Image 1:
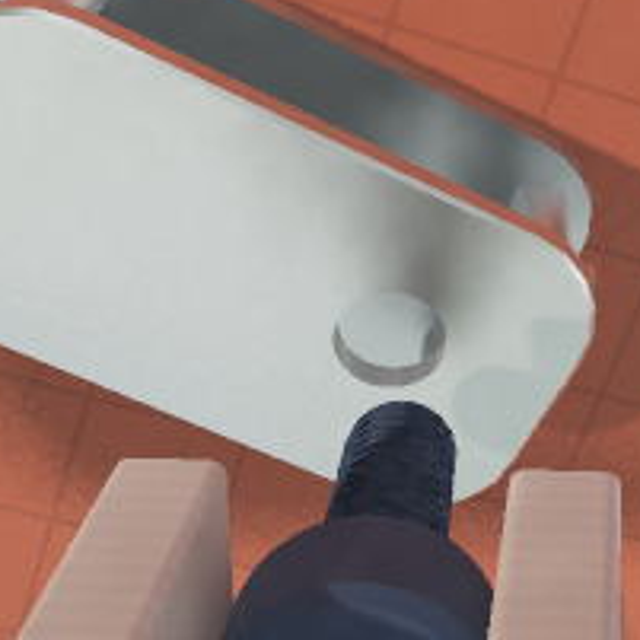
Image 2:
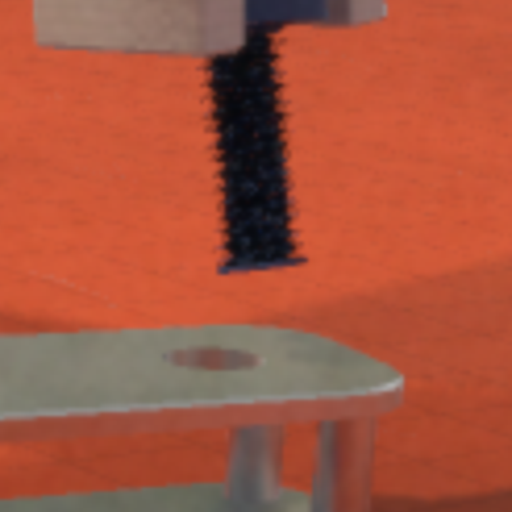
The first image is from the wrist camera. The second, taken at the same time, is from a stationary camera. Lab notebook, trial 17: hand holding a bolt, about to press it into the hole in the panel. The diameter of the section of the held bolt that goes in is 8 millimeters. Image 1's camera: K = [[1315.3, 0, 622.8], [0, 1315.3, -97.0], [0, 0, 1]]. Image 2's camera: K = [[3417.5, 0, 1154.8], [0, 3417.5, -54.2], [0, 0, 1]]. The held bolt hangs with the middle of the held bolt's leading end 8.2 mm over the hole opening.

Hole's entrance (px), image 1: (389, 340)
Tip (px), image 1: (400, 450)
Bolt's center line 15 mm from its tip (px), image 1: (377, 579)
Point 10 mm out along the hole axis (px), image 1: (372, 433)
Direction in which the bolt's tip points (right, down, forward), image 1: [-0.08, -0.10, 0.99]
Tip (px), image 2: (262, 268)
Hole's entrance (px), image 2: (213, 358)
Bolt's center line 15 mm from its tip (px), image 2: (245, 95)
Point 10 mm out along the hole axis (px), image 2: (222, 244)
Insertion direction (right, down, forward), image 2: [-0.10, 0.99, 0.08]
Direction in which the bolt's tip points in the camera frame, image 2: [0.11, 0.99, -0.03]
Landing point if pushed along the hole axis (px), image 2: (255, 361)
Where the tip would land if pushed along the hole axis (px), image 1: (412, 374)
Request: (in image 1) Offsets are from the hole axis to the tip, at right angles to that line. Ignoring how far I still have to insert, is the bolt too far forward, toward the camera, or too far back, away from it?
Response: It's too far back.
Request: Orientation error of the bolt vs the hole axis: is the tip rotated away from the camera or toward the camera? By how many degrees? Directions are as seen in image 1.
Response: Away, 13°
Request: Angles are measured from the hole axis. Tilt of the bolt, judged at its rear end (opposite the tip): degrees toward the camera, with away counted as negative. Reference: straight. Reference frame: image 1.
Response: 13°
